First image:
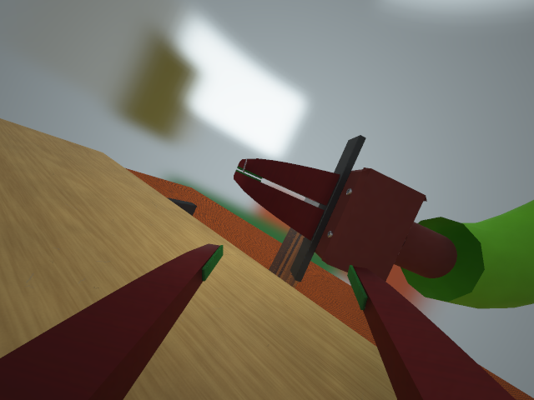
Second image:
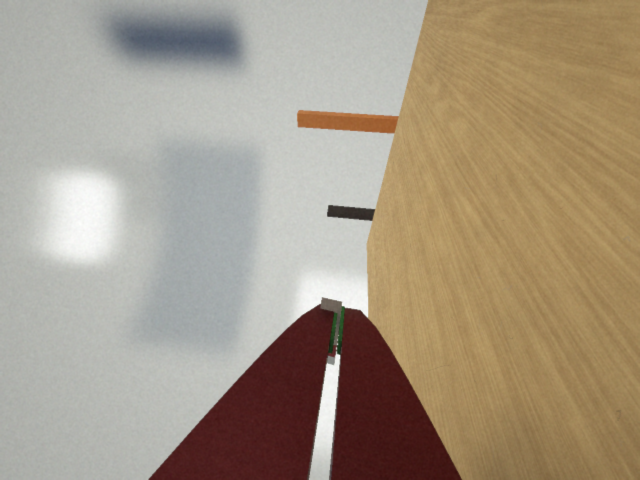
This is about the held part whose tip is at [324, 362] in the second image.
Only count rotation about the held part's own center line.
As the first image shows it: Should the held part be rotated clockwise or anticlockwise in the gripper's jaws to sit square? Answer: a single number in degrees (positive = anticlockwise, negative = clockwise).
-7

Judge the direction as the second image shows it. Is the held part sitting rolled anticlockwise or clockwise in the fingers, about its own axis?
clockwise
